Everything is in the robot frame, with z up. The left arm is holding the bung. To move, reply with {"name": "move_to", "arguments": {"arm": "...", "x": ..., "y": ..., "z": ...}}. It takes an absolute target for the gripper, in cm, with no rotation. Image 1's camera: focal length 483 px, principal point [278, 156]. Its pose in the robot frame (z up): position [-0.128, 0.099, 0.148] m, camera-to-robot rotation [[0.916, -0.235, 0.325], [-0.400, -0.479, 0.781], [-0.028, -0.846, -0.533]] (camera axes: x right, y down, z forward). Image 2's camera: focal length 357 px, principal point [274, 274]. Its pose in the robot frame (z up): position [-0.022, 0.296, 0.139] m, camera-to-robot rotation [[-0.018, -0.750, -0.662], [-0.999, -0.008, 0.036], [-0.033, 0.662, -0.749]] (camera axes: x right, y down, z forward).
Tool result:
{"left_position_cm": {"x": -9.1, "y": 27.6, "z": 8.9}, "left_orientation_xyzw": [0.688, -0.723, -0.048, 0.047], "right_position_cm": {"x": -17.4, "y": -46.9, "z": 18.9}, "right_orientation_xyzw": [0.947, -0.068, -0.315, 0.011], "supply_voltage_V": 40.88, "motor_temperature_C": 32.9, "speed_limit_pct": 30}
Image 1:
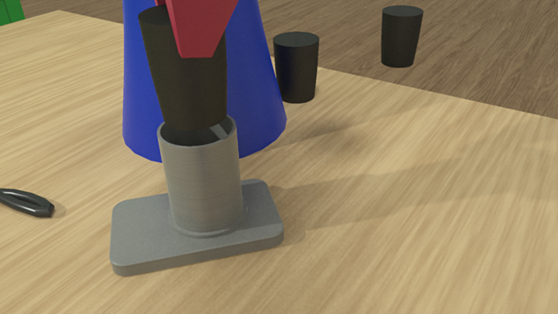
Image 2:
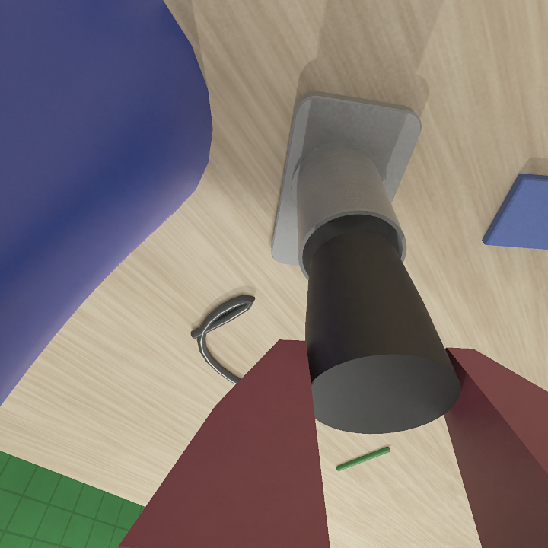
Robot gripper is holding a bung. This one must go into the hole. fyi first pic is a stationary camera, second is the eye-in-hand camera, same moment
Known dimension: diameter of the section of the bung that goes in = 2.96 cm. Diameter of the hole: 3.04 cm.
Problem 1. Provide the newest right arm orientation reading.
[0.947, -0.068, -0.315, 0.011]

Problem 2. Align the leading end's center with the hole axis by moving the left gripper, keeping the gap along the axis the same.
{"name": "move_to", "arguments": {"arm": "left", "x": -9.1, "y": 27.6, "z": 8.9}}
